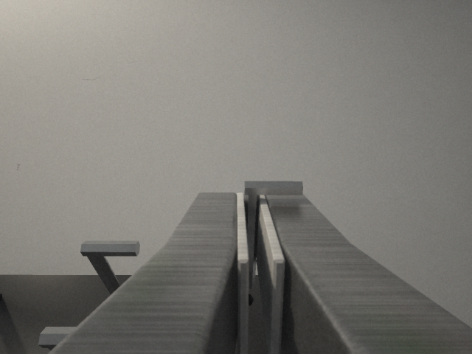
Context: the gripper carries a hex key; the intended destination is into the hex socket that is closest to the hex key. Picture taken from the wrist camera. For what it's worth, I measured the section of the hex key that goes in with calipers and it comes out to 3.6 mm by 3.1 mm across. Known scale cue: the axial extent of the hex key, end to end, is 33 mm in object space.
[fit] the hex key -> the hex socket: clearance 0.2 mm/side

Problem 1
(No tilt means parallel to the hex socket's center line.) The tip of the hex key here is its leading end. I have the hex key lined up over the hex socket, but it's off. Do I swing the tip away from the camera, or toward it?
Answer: Away from the camera.
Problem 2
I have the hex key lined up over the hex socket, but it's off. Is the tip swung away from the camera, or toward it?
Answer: Toward the camera.
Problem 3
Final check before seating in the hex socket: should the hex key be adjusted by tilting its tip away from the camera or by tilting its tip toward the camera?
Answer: It should be adjusted by tilting its tip 14° away from the camera.
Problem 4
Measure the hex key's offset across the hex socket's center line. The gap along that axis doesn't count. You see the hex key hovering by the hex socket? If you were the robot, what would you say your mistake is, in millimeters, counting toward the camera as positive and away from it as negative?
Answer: +1 mm
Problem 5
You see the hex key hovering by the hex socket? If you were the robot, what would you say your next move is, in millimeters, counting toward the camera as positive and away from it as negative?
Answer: -1 mm
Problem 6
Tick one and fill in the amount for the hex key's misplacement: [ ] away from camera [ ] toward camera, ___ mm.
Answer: Toward camera, 1 mm
